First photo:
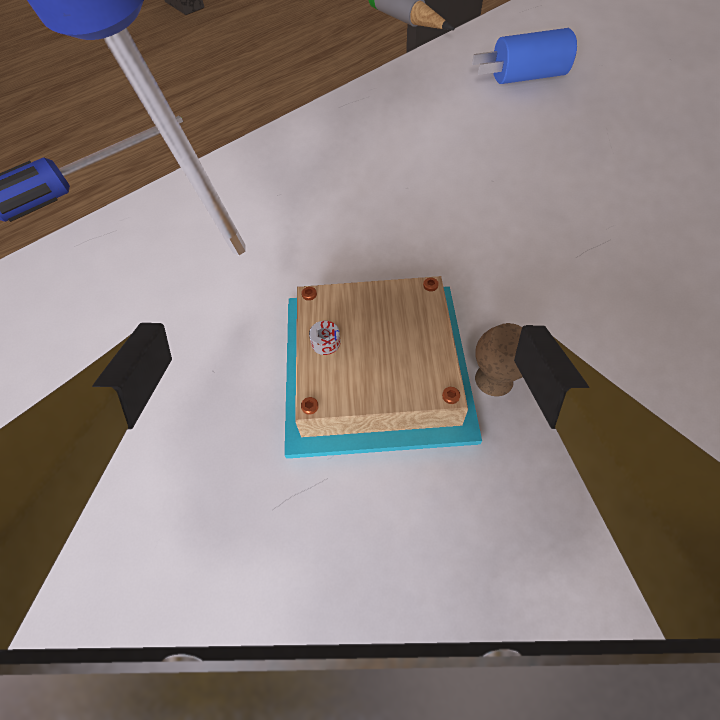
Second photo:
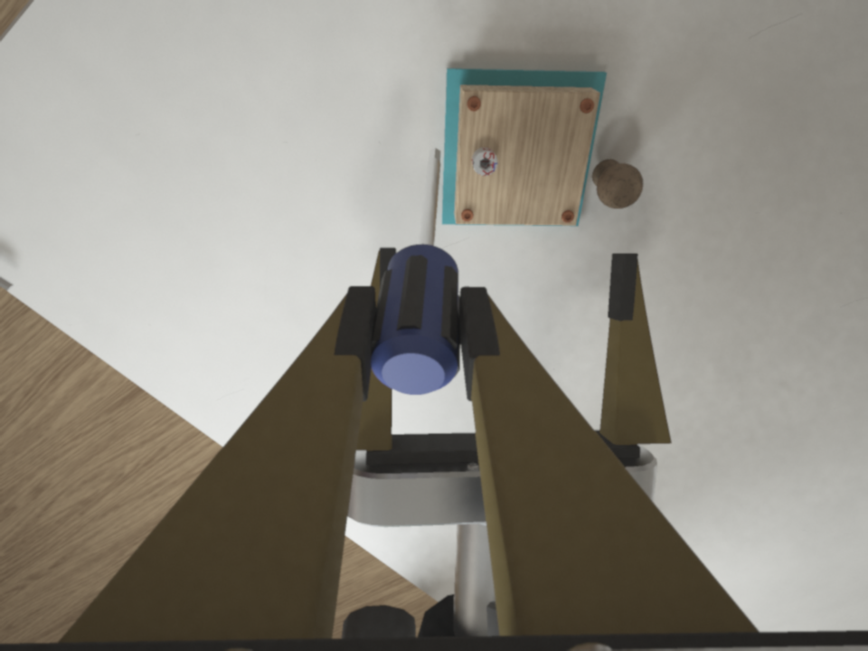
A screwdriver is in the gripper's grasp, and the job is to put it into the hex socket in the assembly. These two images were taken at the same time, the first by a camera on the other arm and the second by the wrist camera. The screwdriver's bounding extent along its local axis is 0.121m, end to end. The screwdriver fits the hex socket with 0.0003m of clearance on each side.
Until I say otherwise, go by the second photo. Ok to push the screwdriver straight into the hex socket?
No. Tilt the screwdriver's tail end 4 deg right and 10 deg up in the image, pivoting on its tip. Shift the screwdriver 25.1 mm right and 13.9 mm down in the image. Then push it straight in.
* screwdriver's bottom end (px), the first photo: (239, 249)
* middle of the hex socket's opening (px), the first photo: (323, 332)
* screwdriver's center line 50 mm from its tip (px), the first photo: (172, 132)
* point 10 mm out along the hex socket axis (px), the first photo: (321, 316)
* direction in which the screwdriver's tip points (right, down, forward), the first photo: [0.10, 0.36, 0.93]
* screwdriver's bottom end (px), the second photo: (435, 153)
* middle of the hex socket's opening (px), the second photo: (485, 163)
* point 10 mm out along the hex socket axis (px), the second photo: (487, 169)
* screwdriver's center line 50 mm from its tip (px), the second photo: (428, 217)
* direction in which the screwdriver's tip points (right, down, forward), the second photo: [0.05, -0.68, 0.73]
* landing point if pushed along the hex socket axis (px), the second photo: (433, 133)
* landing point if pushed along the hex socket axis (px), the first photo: (261, 310)
